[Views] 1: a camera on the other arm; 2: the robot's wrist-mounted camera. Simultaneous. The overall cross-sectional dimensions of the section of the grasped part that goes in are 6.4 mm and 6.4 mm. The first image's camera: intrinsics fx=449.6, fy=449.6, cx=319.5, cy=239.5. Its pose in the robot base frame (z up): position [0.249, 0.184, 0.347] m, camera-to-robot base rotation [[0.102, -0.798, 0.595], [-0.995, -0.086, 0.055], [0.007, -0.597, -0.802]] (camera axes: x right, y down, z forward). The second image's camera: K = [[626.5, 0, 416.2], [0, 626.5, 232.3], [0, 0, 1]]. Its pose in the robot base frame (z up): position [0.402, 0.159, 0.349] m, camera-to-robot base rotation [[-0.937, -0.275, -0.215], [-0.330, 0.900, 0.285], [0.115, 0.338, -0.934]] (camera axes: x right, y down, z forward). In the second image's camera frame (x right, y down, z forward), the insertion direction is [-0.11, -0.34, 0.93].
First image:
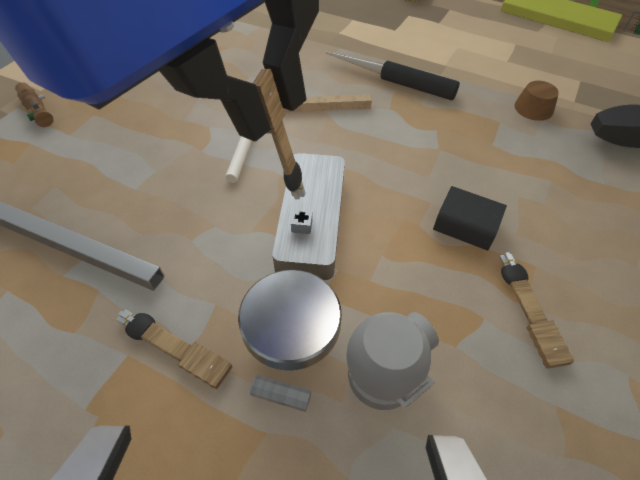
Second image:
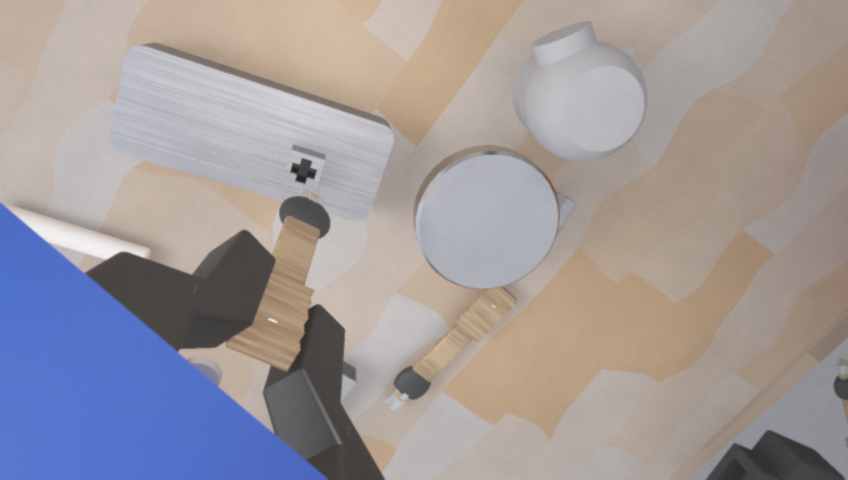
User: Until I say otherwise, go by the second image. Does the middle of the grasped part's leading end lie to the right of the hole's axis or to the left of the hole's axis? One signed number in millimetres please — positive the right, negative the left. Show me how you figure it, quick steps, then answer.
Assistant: Tip at (312, 195), hole at (303, 171)
Gap along the axis ≈ 21.1 mm
Pushed straight in, it lands at (315, 175)
Its miss has a component of 11.5 px to the right
Scale that way ≈ 3.39 px/mm
Offset = 11.5 / 3.39 = 3.4 mm
So: 3.4

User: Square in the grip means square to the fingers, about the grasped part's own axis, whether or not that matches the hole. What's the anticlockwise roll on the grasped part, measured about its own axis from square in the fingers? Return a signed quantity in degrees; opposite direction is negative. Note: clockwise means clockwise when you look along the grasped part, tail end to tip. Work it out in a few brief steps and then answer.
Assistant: Across its tip, its midline runs from (301, 190) to (323, 200)
Square in the fingers, that would run from (304, 186) to (320, 204)
So it's rolled about 25° anticlockwise
So: 25

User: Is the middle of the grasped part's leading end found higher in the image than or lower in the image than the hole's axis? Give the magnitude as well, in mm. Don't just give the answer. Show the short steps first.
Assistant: Tip at (312, 195), hole at (303, 171)
Gap along the axis ≈ 21.1 mm
Pushed straight in, it lands at (315, 175)
Its miss has a component of 4.8 px toward the bottom of the picture
Scale that way ≈ 3.26 px/mm
Offset = 4.8 / 3.26 = 1.5 mm
So: Lower, 1.5 mm

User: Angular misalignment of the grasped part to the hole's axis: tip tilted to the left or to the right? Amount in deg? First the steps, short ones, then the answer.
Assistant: Tip at (312, 195)
50 mm back along its center line: (274, 309)
If it were straight, that would be at (302, 268)
The difference has a component of 31.0 px to the left
At about 5.18 px/mm, that's 31.0 / 5.18 = 6.0 mm
Its tail end leans asin(6.0 / 50) = 7° that way, so its tip points to the right
So: Right, 7 deg

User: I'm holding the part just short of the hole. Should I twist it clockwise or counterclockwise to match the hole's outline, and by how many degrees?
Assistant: Counterclockwise, 9 degrees.

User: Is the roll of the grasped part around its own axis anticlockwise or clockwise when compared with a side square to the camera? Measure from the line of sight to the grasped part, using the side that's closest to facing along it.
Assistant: Clockwise

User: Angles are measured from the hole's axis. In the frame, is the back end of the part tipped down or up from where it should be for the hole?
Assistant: down

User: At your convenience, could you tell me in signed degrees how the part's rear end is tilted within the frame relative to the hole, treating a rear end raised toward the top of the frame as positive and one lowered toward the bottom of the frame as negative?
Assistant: -11°
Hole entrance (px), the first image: (301, 217)
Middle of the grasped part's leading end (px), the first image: (299, 195)
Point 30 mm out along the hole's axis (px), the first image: (300, 176)
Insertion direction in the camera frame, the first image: [-0.01, 0.60, 0.80]
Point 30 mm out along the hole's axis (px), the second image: (297, 200)
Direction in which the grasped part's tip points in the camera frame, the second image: [0.01, -0.51, 0.86]
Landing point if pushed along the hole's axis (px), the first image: (300, 222)

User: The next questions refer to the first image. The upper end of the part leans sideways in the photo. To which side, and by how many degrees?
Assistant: Left, 12°

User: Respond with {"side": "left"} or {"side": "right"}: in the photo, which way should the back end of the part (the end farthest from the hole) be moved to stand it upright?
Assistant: {"side": "right"}

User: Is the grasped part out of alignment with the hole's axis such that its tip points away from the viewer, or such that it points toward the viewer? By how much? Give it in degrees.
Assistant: Toward, 5 deg

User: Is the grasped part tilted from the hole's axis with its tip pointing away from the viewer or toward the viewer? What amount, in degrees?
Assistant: Toward, 5 deg
